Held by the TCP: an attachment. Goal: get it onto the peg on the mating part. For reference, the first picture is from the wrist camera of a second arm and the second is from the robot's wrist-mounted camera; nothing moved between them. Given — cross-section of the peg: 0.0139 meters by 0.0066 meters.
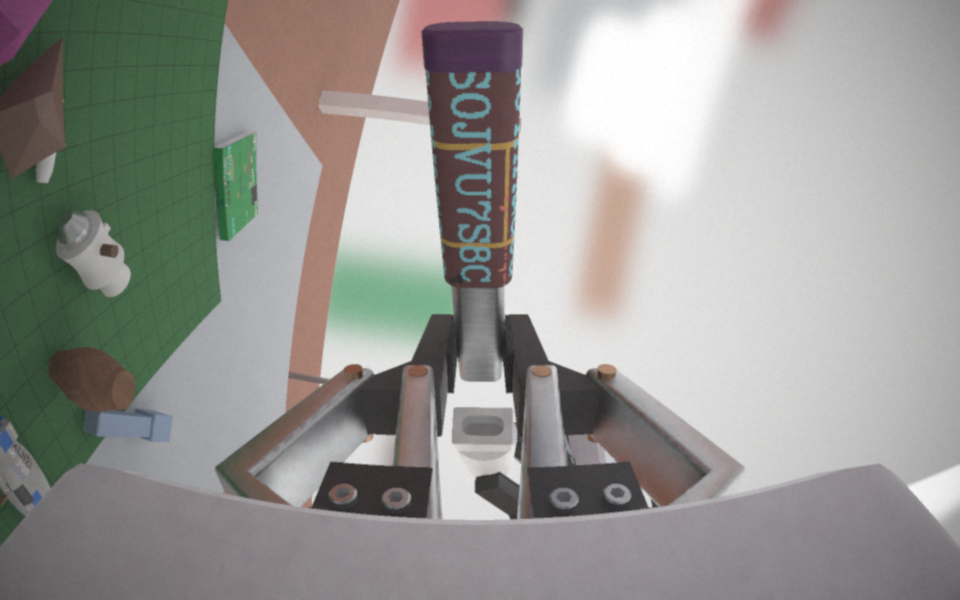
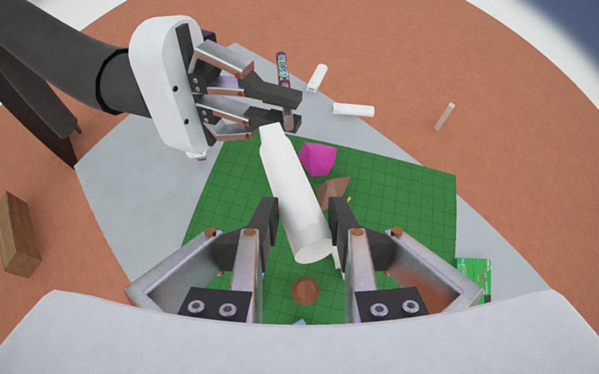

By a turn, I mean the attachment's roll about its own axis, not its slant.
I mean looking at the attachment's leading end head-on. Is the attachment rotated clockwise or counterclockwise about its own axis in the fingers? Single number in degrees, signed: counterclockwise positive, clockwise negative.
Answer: 0
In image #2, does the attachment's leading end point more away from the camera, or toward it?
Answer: away
